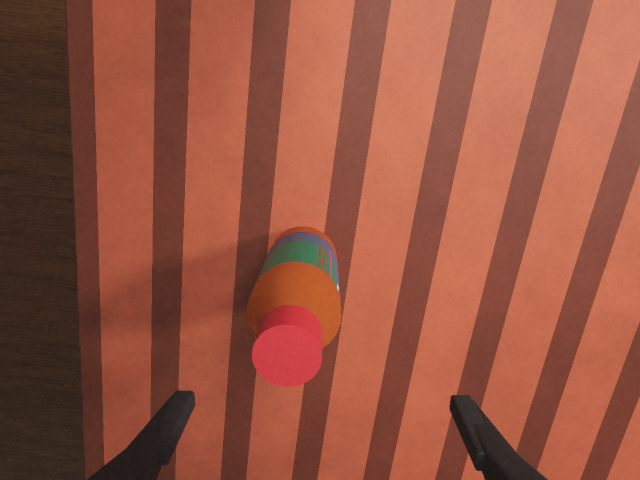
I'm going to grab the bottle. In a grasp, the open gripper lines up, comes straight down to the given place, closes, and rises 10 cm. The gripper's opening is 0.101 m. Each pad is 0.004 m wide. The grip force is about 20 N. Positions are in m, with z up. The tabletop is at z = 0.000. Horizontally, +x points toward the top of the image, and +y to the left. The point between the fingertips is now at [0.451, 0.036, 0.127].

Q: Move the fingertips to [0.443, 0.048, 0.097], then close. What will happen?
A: The fingers miss it, and close on air.

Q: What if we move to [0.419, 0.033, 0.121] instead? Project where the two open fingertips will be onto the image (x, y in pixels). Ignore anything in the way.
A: [212, 452] and [445, 456]

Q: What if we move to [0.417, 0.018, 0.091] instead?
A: [257, 411] and [457, 414]

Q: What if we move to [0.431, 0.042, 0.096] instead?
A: [205, 393] and [415, 396]

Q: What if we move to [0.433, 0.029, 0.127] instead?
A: [216, 437] and [463, 441]

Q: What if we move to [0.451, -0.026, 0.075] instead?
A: [344, 334] and [541, 337]

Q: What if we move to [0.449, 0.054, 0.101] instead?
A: [172, 365] and [392, 368]
